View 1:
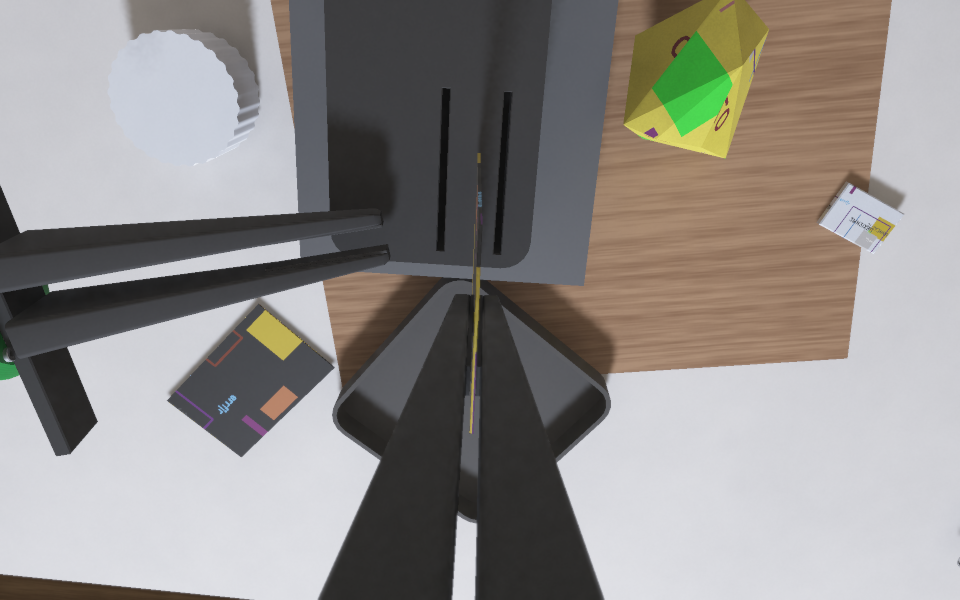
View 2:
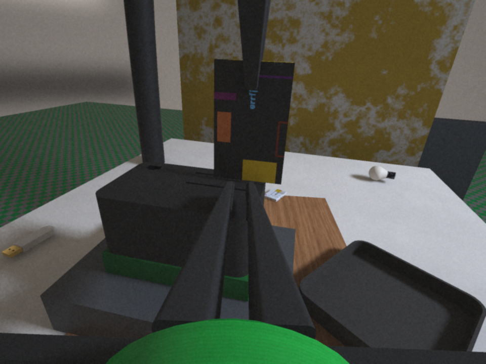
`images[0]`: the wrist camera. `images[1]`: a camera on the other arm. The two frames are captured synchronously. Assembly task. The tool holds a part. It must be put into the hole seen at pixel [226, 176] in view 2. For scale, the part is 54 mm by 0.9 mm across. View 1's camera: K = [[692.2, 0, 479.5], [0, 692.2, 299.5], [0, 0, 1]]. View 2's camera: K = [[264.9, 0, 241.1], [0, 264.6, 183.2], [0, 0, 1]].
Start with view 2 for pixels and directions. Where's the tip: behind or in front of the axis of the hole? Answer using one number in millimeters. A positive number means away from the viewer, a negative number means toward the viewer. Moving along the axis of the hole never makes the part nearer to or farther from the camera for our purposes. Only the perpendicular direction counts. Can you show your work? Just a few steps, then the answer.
View 2: tip at (246, 180), hole at (226, 176)
View 1: tip at (475, 230), hole at (502, 176)
Let g be the gap along the axis, d the offset away from view 2's camera, and s the offset to the right in view 2
s ≈ 16.8 mm
In view 2 it looks -3.0 mm out along the axis: 0.91 g + 0.41 d - 0.02 s = -3.0
In view 1 it looks -9.3 mm across the axis (right is positive): 0.99 d + 0.15 s = -9.3
Solving: g = 2.5 mm, d = -11.9 mm
Answer: -11.9

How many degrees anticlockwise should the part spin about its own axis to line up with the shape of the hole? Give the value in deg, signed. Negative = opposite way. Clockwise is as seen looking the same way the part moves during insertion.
-1

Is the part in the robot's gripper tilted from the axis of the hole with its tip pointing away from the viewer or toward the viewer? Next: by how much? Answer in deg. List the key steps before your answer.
If it were straight, the part would be seen about 65° from end-on
It's seen about 67° from end-on
Its tail end leans 67 - 65 = 2° away from the viewer, so its tip points toward the viewer
Answer: 2° toward

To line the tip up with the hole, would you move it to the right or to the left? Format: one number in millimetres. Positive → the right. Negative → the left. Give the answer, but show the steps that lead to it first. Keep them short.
Tip at (246, 180), hole at (226, 176)
Gap along the axis ≈ 2.4 mm
Pushed straight in, it lands at (246, 183)
Its miss has a component of 20.7 px to the right
Scale that way ≈ 1.23 px/mm
Offset = 20.7 / 1.23 = 16.8 mm
Answer: -16.8

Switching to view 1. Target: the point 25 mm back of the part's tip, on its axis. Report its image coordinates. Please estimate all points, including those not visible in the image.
(475, 253)

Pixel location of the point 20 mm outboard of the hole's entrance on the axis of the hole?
(502, 190)

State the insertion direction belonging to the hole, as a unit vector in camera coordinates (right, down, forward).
[0.03, -0.38, 0.93]

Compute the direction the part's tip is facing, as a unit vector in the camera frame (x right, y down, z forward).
[-0.01, -0.38, 0.93]

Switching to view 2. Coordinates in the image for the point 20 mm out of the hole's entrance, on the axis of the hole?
(226, 153)

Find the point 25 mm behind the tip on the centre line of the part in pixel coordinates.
(248, 149)

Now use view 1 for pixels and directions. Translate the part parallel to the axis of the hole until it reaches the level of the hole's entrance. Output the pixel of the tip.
(476, 228)
